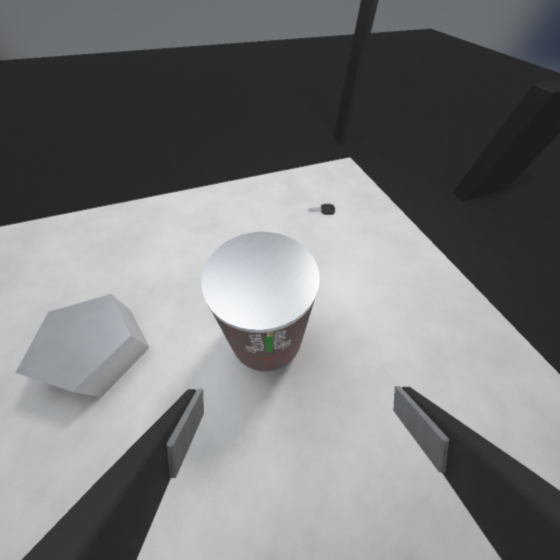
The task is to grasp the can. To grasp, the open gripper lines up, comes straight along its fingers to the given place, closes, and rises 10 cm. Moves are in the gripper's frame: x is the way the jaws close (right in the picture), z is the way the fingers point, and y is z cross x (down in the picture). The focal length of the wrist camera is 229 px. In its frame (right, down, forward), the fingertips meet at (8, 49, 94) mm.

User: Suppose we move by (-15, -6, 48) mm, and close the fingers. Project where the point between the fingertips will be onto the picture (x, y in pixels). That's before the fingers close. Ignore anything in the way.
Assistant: (266, 339)

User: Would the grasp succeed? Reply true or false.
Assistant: false
